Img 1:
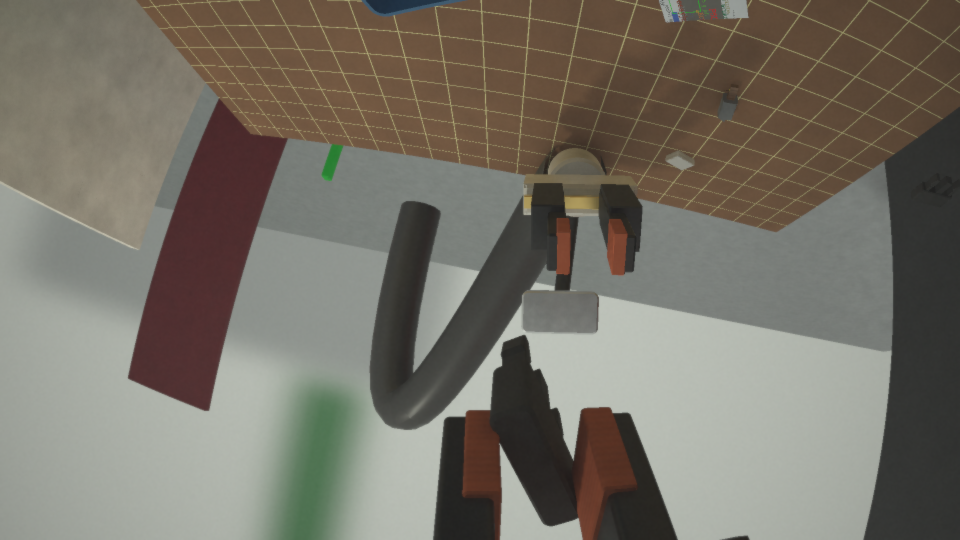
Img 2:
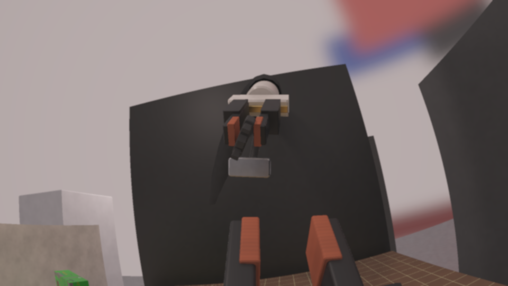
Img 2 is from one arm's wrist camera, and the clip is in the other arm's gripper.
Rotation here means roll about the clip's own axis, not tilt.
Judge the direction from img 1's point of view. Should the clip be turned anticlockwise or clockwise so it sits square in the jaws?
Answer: clockwise
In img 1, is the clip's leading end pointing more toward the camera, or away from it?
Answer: away
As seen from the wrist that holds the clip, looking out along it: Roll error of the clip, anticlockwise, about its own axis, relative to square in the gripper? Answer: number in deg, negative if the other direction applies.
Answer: 24
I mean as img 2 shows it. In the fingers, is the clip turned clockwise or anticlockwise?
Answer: clockwise
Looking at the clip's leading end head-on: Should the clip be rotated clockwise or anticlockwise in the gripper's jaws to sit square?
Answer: anticlockwise
